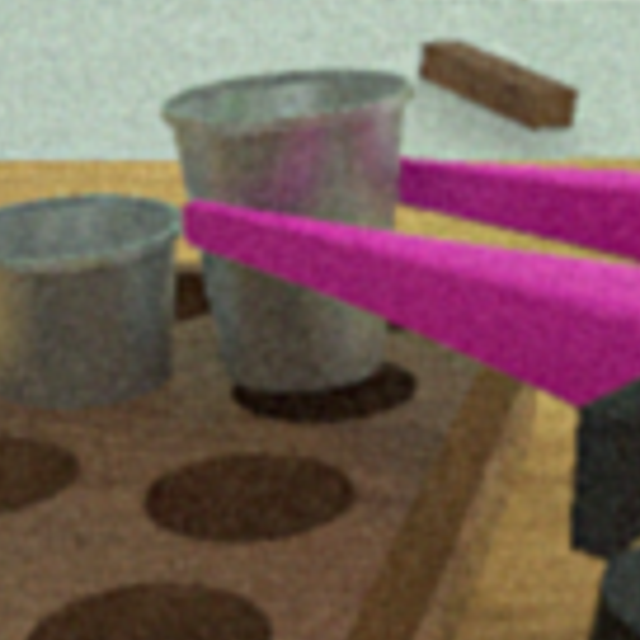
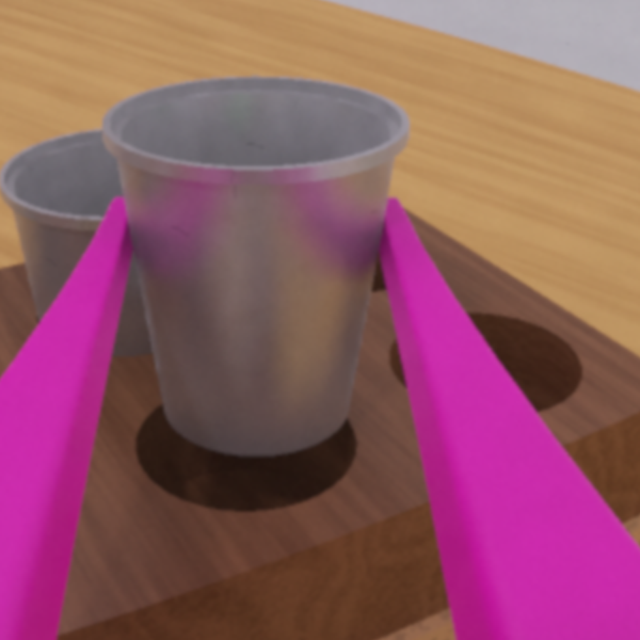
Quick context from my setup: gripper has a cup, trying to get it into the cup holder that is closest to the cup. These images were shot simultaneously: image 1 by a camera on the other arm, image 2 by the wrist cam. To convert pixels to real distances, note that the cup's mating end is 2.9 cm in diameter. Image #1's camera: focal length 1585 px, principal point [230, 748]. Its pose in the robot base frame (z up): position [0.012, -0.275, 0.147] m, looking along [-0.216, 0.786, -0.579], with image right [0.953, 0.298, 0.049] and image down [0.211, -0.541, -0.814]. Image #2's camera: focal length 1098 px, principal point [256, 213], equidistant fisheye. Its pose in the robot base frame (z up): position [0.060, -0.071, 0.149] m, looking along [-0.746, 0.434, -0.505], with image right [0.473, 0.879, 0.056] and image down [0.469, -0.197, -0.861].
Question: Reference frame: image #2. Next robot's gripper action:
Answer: Swing the cup's tail end 2 degrees toward the viewer, pivoting on its tip. Move the cup 6.3 mm toward the viewer. Then push it straight in.
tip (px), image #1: [304, 363]
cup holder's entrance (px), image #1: [323, 387]
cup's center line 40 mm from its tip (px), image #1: [288, 135]
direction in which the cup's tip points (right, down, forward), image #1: [0.09, 0.84, 0.53]
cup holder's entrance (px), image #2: [246, 440]
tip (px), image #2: [256, 403]
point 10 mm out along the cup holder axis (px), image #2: [245, 387]
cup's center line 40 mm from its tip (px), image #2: [255, 163]
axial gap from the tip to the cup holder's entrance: 2.7 mm
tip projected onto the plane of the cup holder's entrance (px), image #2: [256, 417]
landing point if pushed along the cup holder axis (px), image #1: [304, 377]
